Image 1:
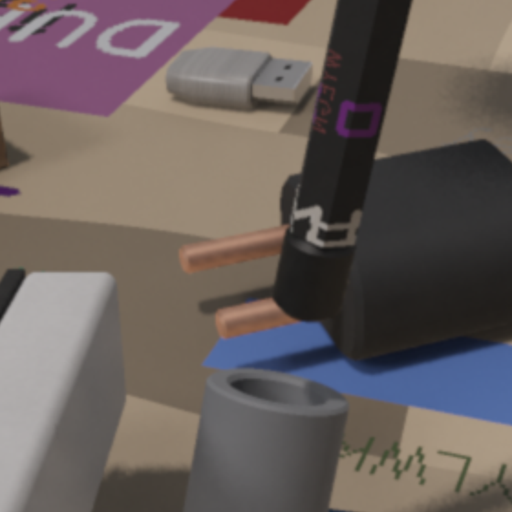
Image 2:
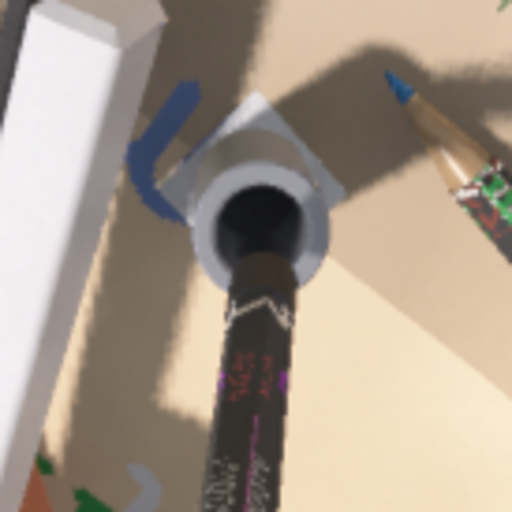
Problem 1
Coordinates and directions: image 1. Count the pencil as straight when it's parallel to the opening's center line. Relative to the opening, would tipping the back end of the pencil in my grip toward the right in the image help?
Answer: No
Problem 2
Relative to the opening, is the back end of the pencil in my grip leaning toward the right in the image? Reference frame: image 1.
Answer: Yes
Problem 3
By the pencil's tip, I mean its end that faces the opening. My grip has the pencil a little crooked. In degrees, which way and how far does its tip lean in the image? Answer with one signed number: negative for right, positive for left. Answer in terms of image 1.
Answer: 2°
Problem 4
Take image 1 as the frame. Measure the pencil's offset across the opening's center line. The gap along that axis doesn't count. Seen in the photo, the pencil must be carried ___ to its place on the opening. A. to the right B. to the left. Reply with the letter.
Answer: B
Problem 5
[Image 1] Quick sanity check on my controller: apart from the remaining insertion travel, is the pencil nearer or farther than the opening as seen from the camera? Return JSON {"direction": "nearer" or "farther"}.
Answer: {"direction": "nearer"}
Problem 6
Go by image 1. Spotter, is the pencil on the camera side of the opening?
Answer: Yes
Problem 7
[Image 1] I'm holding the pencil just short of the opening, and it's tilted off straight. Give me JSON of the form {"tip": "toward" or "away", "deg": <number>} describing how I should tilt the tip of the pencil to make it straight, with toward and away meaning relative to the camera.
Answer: {"tip": "toward", "deg": 18}
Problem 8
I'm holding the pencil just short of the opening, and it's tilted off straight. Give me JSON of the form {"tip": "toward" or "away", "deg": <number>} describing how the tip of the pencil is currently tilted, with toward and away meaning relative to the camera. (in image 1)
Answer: {"tip": "away", "deg": 18}
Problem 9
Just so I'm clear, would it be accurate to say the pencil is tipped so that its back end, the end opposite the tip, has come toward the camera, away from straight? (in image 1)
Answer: Yes
